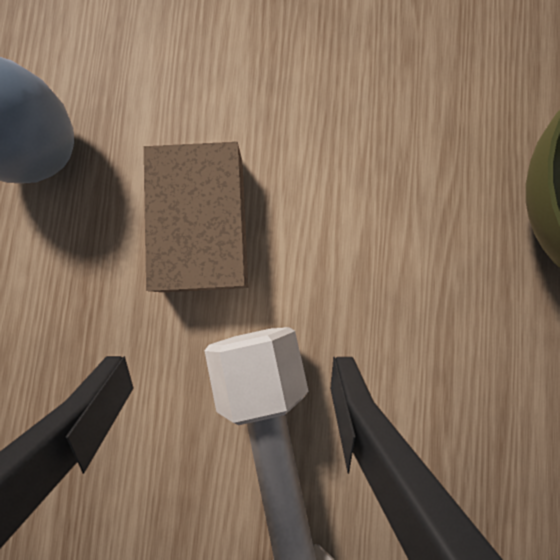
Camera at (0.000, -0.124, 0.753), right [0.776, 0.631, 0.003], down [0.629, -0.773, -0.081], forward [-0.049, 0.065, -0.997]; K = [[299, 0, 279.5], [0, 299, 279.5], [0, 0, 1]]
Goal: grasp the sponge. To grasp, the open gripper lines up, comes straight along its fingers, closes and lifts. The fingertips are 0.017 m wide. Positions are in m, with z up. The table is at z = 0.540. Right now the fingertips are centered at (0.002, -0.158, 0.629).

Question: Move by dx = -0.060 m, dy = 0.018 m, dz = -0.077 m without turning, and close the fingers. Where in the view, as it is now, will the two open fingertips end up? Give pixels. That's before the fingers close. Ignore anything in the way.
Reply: (138, 268) and (259, 268)

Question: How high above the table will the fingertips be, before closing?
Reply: 0.012 m

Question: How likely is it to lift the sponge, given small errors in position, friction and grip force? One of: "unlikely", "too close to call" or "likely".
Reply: likely

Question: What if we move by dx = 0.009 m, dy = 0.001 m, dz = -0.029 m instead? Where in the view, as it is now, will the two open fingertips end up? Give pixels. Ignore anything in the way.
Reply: (173, 370) and (336, 370)

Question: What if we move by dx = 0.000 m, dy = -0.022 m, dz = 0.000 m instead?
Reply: (93, 416) and (297, 416)

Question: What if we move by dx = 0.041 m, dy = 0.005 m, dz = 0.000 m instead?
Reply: (215, 427) and (419, 427)

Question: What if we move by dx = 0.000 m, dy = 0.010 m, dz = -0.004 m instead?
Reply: (150, 351) and (344, 351)

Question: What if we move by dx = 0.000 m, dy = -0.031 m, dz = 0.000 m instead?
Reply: (78, 434) and (283, 434)

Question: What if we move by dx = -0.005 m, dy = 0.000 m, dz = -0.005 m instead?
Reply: (127, 362) and (321, 363)

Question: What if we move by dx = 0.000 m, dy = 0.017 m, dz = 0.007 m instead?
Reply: (150, 341) and (362, 341)

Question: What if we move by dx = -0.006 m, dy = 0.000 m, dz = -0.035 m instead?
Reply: (154, 350) and (311, 350)
